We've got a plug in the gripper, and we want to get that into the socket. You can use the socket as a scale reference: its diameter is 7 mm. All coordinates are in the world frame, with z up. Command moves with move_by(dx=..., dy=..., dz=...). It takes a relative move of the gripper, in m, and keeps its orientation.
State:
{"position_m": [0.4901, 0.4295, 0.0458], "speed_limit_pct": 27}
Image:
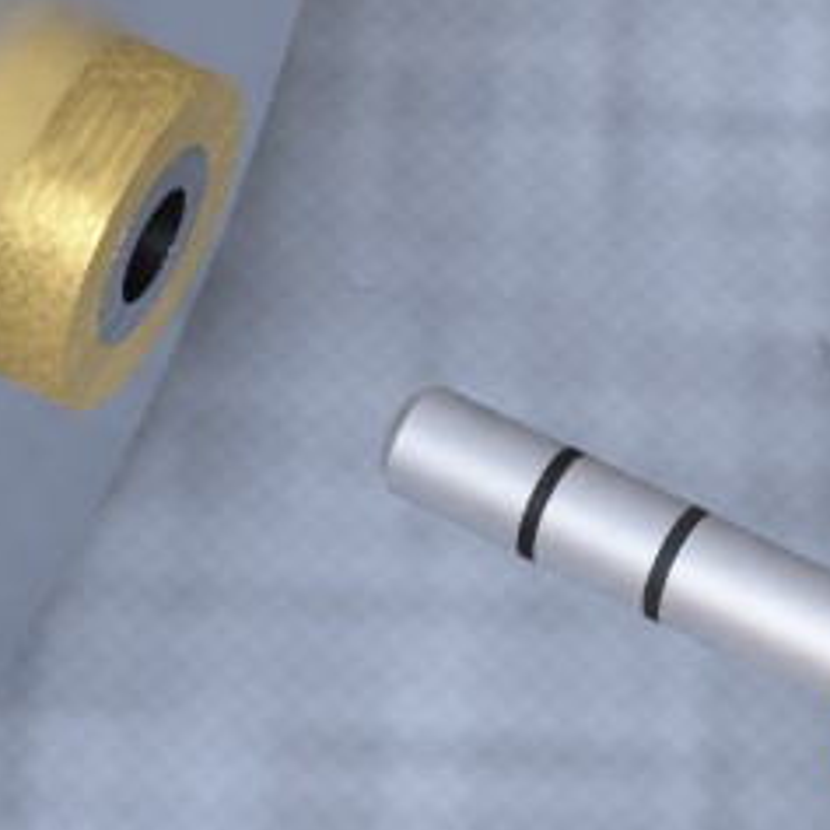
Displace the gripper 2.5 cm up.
move_by(dx=0.0000, dy=0.0000, dz=0.0250)
